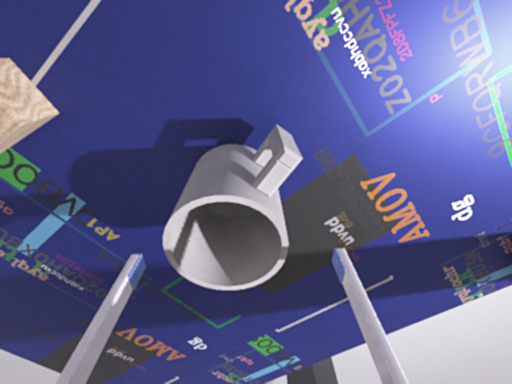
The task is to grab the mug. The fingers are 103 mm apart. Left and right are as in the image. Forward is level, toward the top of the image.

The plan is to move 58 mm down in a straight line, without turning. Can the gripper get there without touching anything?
Yes
